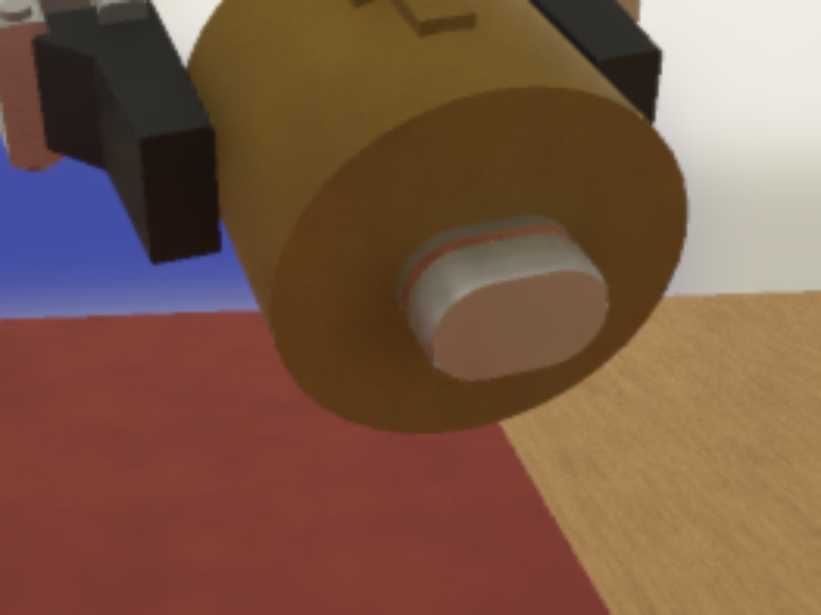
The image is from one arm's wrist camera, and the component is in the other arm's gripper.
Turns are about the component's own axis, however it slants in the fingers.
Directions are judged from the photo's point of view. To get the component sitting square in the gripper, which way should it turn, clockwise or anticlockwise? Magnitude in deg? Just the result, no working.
0°
